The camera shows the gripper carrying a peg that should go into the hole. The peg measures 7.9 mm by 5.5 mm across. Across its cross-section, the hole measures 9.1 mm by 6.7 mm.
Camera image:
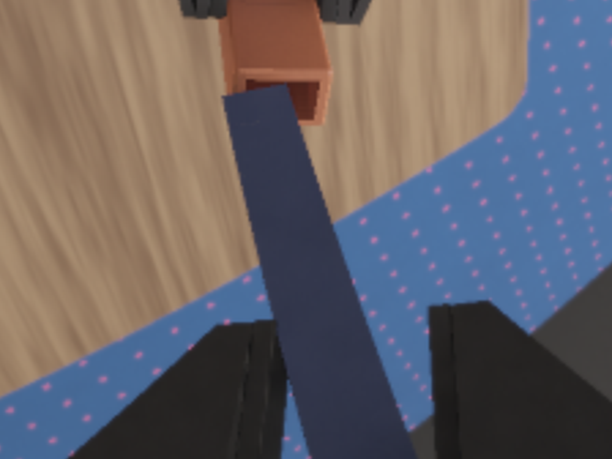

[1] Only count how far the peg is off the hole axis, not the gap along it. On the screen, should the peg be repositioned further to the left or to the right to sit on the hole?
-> It should be repositioned further to the right.
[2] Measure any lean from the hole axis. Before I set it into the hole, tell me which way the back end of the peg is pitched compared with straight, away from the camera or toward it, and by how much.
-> Toward the camera by 11°
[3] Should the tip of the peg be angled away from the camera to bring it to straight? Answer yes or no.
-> no
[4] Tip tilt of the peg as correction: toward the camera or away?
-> As correction, the tip should be tilted 11° toward the camera.
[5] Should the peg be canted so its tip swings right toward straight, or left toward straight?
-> Right
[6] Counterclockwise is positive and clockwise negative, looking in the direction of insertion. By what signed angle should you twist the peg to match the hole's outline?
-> -13°
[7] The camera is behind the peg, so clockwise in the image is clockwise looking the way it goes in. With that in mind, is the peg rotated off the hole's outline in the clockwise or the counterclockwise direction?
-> It's rotated off in the counterclockwise direction.
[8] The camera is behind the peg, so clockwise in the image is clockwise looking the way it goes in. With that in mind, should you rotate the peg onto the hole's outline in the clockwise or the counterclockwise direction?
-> Rotate it in the clockwise direction.
